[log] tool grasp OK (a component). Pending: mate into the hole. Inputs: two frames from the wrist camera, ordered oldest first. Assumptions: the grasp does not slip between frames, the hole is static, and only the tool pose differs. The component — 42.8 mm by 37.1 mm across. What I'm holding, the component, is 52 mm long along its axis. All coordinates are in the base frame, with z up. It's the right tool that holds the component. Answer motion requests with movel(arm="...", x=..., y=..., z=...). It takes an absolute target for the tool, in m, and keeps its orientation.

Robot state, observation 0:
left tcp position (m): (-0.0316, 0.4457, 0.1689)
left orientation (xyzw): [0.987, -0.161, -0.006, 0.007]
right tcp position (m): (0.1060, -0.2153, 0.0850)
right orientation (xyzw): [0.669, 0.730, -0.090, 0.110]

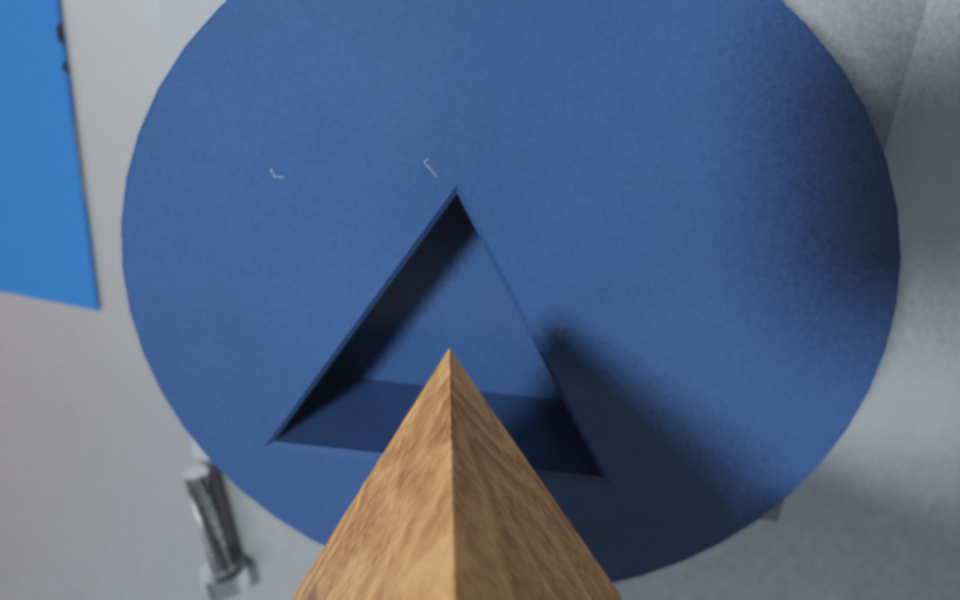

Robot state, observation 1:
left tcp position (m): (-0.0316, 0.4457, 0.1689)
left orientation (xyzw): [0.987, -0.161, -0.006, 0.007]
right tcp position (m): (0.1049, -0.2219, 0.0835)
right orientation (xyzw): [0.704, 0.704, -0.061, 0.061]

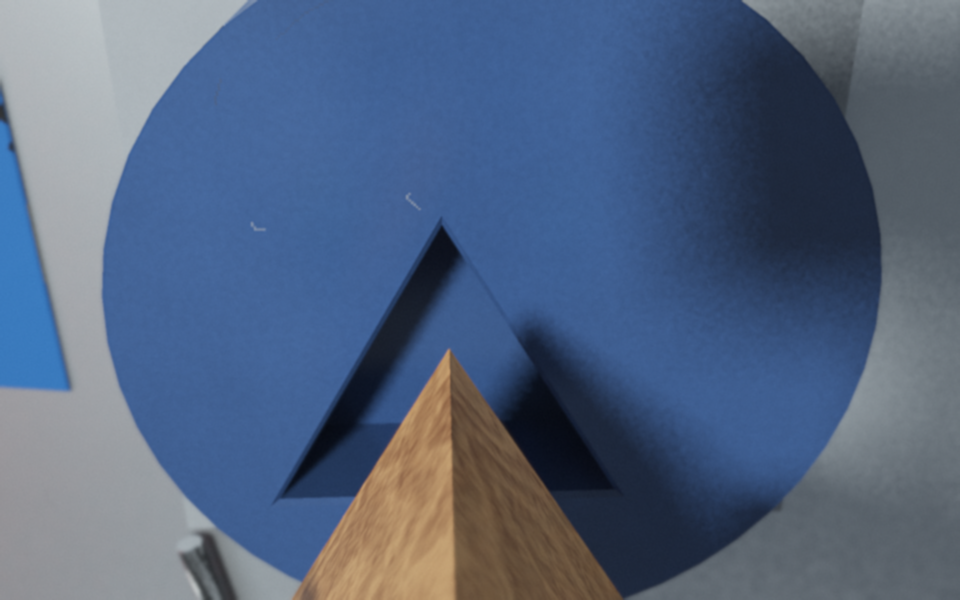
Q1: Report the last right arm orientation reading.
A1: [0.704, 0.704, -0.061, 0.061]
